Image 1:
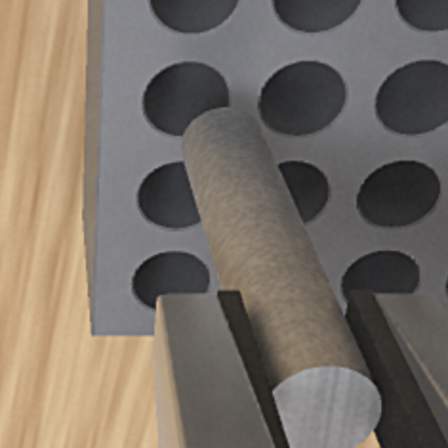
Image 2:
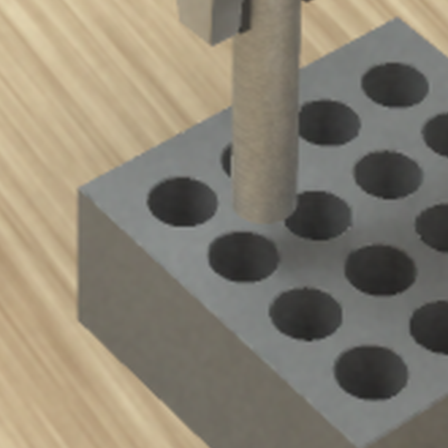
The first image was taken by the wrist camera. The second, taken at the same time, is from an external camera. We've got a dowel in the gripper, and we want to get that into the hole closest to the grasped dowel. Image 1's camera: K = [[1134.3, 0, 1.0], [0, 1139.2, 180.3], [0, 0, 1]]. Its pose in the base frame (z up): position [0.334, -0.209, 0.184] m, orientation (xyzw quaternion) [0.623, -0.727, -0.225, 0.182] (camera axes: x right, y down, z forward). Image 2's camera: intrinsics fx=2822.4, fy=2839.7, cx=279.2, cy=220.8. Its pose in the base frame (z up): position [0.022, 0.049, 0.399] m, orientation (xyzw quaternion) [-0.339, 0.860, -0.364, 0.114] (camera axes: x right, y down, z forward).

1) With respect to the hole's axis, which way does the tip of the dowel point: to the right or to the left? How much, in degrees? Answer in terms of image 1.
Left, 2 deg
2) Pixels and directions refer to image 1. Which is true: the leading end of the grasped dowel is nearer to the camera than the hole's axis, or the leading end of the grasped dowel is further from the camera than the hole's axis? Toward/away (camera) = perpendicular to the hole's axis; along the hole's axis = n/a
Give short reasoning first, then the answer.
Image 1: tip at (222, 144), hole at (186, 101)
Image 2: tip at (264, 202), hole at (243, 255)
Let g be the gap along the axis, d the offset away from image 1's camera, and s the offset to the right in image 1
s ≈ 3.4 mm
In image 1 it looks 7.1 mm out along the axis: 0.51 g + 0.86 d - 0.02 s = 7.1
In image 2 it looks 9.6 mm out along the axis: 0.7 g - 0.37 d + 0.62 s = 9.6
Solving: g = 11.5 mm, d = 1.5 mm
=> Further
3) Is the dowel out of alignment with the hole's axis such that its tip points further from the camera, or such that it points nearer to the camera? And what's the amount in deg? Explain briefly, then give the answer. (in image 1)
If it were straight, the dowel would be seen about 33° from end-on
It's seen about 29° from end-on
Its tail end leans 33 - 29 = 4° nearer to the camera, so its tip points further from the camera
=> Further, 4 deg
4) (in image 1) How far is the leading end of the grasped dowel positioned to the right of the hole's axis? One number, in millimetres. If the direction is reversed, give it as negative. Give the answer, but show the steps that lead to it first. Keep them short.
Tip at (222, 144), hole at (186, 101)
Gap along the axis ≈ 11.6 mm
Pushed straight in, it lands at (210, 103)
Its miss has a component of 22.9 px to the right
Scale that way ≈ 6.8 px/mm
Offset = 22.9 / 6.8 = 3.4 mm
=> 3.4
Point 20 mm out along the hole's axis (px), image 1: (204, 175)
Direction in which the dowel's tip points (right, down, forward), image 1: [0.00, -0.49, 0.87]
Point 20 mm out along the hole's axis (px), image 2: (248, 175)
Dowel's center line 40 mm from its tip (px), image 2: (266, 20)
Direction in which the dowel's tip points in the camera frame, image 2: [-0.01, 0.75, 0.66]
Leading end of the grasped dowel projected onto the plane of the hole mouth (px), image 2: (261, 248)
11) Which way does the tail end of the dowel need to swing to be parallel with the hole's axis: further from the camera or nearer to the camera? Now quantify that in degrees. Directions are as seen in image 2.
Nearer, 4 deg
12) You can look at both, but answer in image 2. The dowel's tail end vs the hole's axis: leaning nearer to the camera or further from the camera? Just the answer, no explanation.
Further
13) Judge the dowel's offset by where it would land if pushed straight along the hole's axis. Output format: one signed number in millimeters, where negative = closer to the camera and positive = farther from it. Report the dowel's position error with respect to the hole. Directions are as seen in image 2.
2.1
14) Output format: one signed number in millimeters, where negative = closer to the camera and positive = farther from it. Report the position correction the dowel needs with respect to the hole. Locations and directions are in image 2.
-2.1
